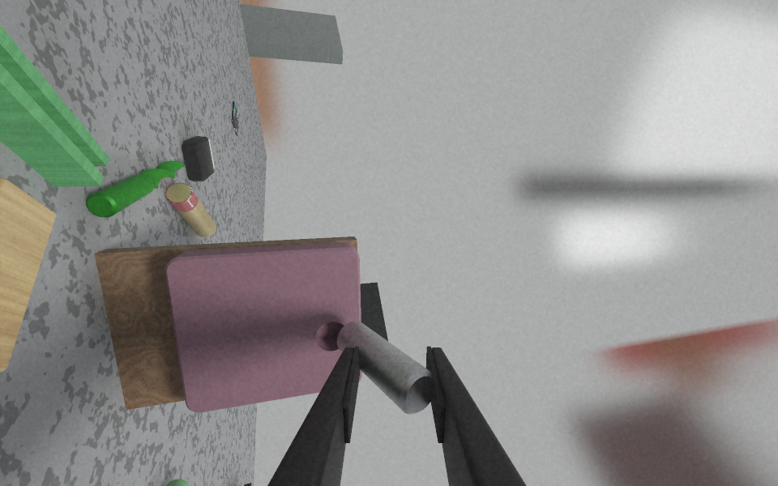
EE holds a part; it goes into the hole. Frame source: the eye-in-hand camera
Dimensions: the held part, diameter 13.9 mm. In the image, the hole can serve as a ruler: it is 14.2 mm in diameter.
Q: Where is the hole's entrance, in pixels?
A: (332, 336)

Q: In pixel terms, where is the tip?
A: (350, 336)

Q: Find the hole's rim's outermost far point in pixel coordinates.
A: (335, 350)

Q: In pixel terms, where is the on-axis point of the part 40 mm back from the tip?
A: (410, 385)

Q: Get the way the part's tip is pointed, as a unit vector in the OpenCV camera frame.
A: [-0.56, -0.14, 0.81]

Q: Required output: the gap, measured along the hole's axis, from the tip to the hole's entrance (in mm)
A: 11 mm

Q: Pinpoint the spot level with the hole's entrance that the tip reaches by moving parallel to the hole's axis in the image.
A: (347, 324)

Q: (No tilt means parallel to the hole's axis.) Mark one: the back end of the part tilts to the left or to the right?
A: right

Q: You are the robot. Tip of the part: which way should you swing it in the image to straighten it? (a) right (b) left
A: a

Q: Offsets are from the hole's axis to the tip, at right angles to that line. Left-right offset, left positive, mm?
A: -8 mm

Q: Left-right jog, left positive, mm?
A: 8 mm

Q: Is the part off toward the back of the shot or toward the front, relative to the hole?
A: Toward the front

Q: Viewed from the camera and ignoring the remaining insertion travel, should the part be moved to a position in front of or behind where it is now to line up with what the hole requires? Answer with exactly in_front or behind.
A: behind
